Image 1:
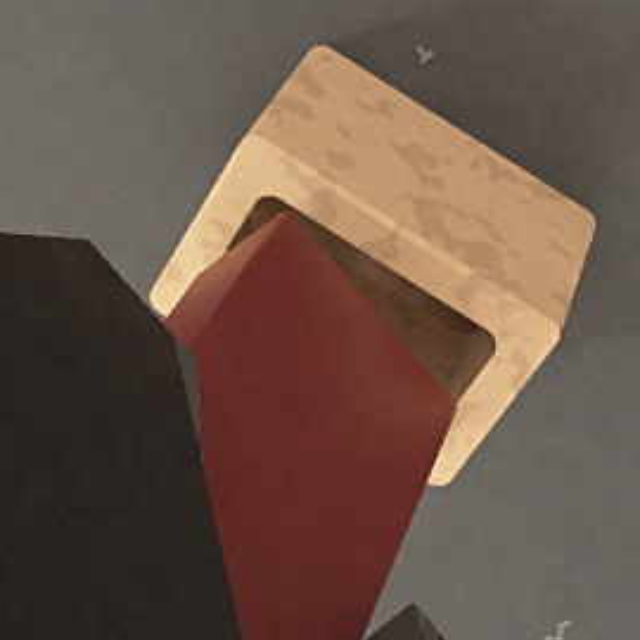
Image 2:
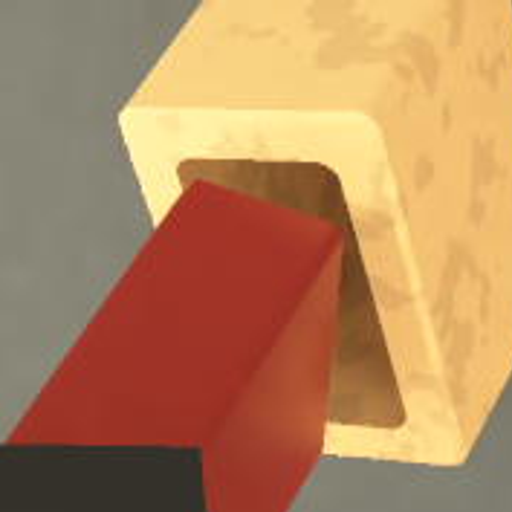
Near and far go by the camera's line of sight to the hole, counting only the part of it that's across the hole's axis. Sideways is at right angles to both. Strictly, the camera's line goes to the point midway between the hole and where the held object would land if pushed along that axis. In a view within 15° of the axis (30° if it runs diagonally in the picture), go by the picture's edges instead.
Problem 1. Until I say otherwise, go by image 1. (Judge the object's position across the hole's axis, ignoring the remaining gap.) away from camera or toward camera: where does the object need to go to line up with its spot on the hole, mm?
toward camera, 1 mm

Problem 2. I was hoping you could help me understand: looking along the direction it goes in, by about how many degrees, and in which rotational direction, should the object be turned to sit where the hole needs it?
19° counterclockwise
